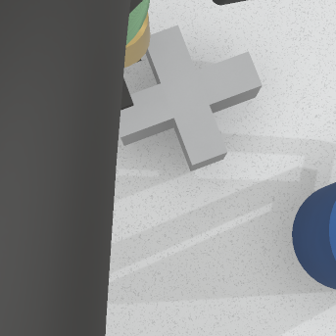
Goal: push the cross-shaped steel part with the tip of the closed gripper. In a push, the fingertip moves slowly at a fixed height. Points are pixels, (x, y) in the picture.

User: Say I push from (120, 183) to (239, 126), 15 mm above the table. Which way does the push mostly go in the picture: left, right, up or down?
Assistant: right

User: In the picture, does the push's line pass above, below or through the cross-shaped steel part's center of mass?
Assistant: Below it

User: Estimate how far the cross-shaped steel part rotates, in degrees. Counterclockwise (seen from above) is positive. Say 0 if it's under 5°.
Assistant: 48
